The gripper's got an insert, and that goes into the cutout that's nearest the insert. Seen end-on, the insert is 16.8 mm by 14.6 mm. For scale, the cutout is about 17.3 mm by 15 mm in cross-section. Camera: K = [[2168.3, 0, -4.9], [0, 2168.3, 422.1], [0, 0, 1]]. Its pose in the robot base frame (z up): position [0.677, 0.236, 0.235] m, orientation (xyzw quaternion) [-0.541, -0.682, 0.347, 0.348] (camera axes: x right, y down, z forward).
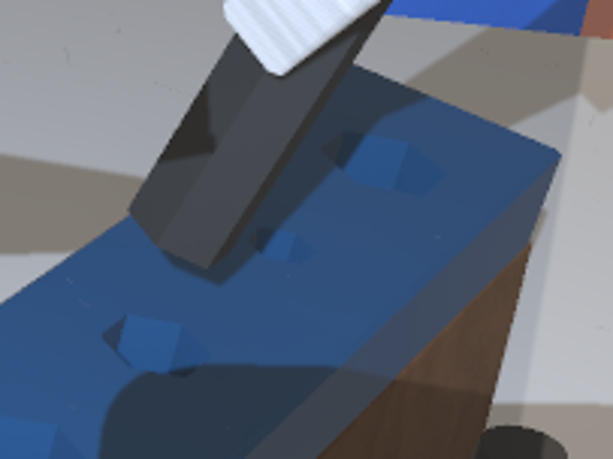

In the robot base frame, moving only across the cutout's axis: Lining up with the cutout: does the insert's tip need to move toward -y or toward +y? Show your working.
Move to the right ≈ 1.4 mm, along [0.02, 0.99, -0.10]
Move further from the camera ≈ -0.5 mm, along [-1.00, 0.02, 0.04]
y: 1.4 × 0.99 + -0.5 × 0.02 = 1.4 mm
Answer: +y

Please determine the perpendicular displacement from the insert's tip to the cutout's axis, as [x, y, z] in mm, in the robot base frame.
[0.5, 1.4, -0.2]

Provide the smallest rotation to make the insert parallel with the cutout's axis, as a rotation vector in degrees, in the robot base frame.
[15, 3, -1]

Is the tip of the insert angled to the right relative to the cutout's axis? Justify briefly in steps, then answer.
Tip at [177, 232]
20 mm back along its center line: [247, 121]
If it were straight, that would be at [211, 110]
The difference has a component of 37.8 px to the right
At about 7.13 px/mm, that's 37.8 / 7.13 = 5.3 mm
Its back end leans asin(5.3 / 20) = 15° that way, so its tip points to the left
Answer: no

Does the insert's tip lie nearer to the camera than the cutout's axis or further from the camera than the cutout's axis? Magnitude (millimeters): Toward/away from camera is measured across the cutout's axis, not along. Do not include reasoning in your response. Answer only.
0.5 mm further

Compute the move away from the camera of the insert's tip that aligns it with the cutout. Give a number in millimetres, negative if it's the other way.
-0.5

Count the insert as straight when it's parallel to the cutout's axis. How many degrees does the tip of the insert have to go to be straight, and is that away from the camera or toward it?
4°, away from the camera

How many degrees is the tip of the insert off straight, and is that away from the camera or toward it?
4°, toward the camera

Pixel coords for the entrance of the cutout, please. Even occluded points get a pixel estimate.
[156, 345]

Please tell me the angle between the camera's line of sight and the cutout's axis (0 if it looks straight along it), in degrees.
59

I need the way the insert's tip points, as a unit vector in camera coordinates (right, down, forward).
[-0.45, 0.74, 0.50]

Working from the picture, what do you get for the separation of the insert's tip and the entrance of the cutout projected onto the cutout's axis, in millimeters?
19.1

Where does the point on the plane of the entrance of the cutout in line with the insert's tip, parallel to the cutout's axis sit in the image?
[147, 341]

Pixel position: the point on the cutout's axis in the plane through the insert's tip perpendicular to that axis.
[186, 236]
